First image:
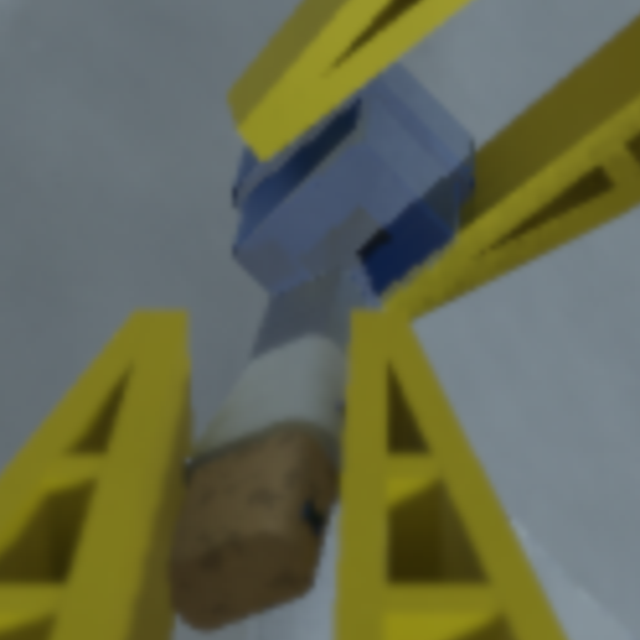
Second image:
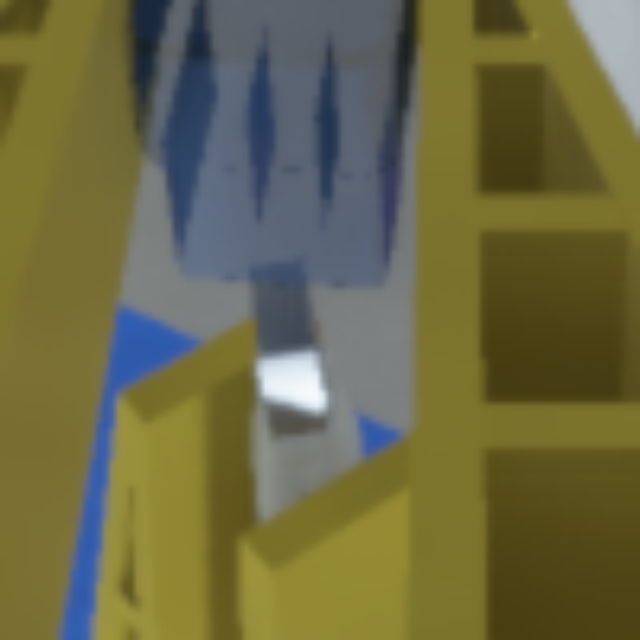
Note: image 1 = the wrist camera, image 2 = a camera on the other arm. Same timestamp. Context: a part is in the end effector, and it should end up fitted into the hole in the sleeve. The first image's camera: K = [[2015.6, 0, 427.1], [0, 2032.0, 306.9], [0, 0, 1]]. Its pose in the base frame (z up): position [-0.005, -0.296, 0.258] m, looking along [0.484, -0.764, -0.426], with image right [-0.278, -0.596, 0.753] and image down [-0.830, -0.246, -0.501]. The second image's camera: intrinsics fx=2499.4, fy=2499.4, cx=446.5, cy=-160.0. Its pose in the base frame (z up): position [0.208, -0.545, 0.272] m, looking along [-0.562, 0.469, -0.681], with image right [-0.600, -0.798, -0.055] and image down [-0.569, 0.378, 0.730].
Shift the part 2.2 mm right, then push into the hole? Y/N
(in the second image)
No. Swing the part's tail end 7° toward the camera, pivoting on its tip. Roll it 13° counterclockwise, as seen from its tail end. Then make that move, and guide it straight in.
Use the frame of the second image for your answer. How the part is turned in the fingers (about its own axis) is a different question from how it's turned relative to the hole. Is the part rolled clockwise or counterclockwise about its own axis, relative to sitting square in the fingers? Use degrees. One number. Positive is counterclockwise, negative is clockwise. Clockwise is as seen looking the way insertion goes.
+31
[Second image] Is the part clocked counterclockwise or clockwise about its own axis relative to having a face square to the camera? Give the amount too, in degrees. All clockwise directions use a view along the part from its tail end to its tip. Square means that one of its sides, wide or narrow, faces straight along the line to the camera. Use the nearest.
3° counterclockwise
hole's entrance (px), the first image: (343, 248)
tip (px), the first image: (319, 298)
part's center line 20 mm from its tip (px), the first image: (281, 426)
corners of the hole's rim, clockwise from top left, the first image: (296, 259), (359, 206), (392, 238), (328, 290)
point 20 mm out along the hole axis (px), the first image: (329, 348)
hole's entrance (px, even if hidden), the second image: (299, 185)
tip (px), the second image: (281, 307)
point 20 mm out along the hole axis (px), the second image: (315, 361)
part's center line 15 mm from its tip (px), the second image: (298, 408)
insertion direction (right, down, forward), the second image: [-0.02, -0.76, -0.64]
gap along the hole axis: 13.6 mm
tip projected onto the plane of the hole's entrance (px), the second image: (269, 185)
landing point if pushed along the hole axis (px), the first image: (329, 233)
